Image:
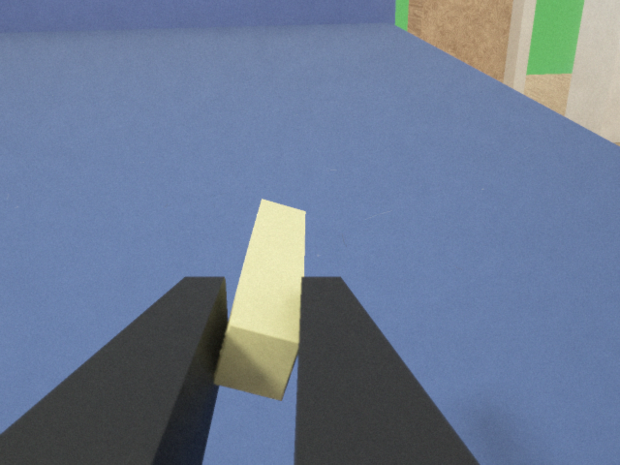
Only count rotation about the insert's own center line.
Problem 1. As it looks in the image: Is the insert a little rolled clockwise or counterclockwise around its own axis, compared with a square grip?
clockwise
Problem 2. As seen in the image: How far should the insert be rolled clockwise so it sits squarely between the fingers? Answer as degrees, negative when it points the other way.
-16.9
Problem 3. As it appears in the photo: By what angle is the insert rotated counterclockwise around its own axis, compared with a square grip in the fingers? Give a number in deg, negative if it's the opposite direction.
-16.9
